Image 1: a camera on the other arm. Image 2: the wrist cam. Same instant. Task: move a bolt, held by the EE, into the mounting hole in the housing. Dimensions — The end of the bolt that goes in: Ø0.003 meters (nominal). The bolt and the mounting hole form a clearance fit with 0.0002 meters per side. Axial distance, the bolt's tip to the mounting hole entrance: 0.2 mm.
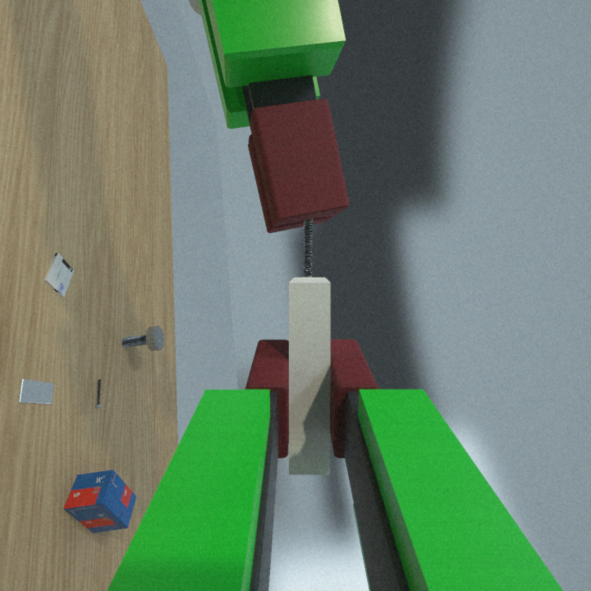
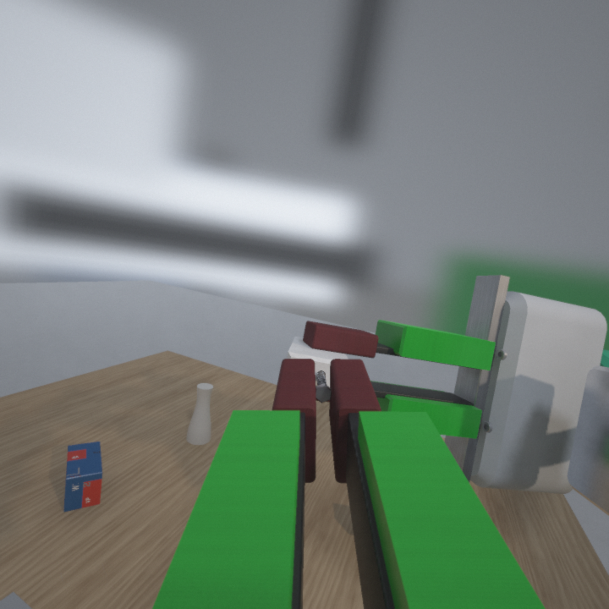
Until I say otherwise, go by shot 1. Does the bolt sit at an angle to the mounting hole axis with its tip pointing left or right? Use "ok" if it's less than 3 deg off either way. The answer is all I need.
ok
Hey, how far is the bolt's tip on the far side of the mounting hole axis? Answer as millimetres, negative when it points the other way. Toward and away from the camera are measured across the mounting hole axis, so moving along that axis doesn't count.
0.1
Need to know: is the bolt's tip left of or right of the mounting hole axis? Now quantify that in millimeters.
0.0 mm
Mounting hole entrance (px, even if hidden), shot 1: x=307, y=278
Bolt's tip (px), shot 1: x=307, y=277
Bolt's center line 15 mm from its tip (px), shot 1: x=308, y=227
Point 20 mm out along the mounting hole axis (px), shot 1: x=307, y=210
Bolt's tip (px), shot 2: x=320, y=375
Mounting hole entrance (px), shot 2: x=321, y=375
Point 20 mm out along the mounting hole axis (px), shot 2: x=322, y=389
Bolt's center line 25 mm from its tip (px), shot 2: x=323, y=392
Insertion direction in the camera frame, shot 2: [0.02, -0.01, 1.00]
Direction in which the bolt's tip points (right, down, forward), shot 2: [0.02, 0.00, 1.00]
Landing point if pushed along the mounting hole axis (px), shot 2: x=320, y=375
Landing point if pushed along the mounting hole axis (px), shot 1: x=307, y=278
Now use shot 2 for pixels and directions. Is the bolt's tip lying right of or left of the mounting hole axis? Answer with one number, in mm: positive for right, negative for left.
-0.1
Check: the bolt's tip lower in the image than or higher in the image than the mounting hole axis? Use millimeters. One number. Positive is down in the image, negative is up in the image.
-0.1
